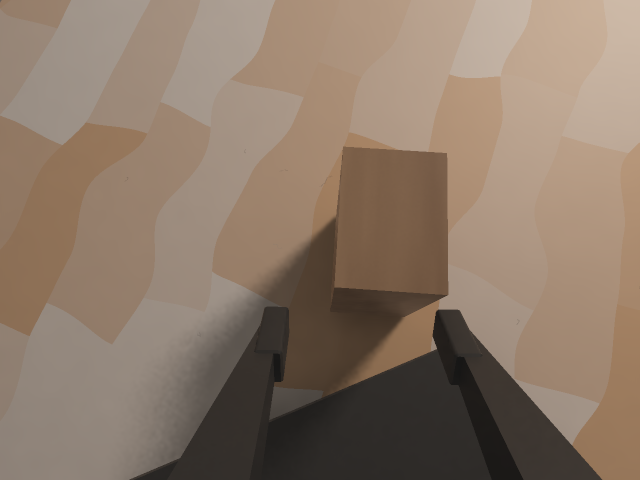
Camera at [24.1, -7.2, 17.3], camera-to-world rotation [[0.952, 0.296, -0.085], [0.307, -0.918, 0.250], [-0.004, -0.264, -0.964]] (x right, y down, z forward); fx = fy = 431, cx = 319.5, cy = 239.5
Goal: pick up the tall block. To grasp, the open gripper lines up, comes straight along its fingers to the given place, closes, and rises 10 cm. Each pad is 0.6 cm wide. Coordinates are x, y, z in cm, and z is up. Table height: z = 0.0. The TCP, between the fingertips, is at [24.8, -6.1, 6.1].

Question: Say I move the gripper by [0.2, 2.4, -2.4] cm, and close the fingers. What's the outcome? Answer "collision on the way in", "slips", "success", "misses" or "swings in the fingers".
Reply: success

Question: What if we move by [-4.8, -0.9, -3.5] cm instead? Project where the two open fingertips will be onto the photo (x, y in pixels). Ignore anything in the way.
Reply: [154, 309] and [264, 311]

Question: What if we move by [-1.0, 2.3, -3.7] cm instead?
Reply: [290, 256] and [394, 258]

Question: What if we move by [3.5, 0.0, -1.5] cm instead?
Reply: [410, 363] and [541, 366]

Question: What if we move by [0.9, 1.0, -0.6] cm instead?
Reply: [332, 296] and [467, 298]

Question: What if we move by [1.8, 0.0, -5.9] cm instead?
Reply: [344, 347] and [440, 349]

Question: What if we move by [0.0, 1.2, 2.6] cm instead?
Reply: [300, 254] and [481, 256]

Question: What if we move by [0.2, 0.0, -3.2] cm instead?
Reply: [300, 330] and [414, 332]

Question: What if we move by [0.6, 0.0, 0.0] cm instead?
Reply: [313, 328] and [459, 330]
